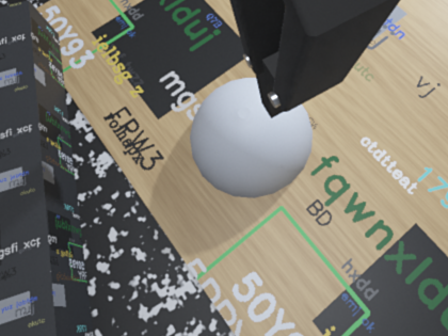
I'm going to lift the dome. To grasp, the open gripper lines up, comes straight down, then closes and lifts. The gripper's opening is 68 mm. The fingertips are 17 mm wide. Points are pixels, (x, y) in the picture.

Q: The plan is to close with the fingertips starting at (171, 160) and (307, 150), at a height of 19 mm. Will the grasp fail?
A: Yes.
